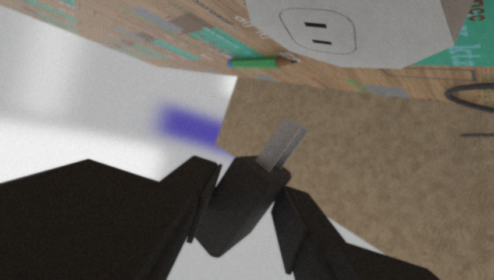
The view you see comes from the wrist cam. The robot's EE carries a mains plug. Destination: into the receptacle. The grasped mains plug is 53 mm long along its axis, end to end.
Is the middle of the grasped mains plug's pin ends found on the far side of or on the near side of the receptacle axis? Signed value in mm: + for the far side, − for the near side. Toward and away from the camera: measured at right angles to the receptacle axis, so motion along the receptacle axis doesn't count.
-5.1
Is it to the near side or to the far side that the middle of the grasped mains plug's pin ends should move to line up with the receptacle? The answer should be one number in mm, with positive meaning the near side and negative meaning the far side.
-5.1
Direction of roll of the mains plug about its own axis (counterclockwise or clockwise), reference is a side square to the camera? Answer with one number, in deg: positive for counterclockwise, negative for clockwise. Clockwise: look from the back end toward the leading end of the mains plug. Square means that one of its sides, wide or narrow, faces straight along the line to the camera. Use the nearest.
14
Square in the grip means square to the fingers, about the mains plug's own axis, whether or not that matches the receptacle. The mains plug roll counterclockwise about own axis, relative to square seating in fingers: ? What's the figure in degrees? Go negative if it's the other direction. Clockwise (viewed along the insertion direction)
29
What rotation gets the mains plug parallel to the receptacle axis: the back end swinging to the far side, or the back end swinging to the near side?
Near side
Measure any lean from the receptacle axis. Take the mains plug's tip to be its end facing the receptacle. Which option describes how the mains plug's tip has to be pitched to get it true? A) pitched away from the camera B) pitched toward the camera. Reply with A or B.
A
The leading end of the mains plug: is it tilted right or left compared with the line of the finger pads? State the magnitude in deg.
14° right
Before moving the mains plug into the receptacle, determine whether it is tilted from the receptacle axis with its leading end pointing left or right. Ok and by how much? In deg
15° right
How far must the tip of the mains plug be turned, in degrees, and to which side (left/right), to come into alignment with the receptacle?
15 degrees, left
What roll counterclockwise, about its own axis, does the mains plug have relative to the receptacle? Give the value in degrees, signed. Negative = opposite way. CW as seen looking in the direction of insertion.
-2
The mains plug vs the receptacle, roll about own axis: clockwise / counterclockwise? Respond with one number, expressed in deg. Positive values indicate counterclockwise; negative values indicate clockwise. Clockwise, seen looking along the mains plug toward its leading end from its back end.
-2
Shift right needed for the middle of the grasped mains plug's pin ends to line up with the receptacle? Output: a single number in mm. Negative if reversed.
-3.8
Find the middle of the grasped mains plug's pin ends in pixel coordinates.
[297, 124]
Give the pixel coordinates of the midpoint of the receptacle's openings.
[318, 34]
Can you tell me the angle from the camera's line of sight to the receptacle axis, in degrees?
67
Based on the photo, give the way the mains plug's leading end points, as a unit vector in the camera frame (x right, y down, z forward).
[0.53, -0.81, -0.23]
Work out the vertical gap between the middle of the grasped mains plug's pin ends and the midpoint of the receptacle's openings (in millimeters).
33.4
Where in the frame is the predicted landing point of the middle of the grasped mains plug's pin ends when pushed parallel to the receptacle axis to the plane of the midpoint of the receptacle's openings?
[331, 30]
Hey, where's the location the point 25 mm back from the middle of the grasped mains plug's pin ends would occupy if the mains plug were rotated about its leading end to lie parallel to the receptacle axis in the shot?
[273, 188]
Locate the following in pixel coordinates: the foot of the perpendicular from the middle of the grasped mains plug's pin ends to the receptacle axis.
[287, 121]
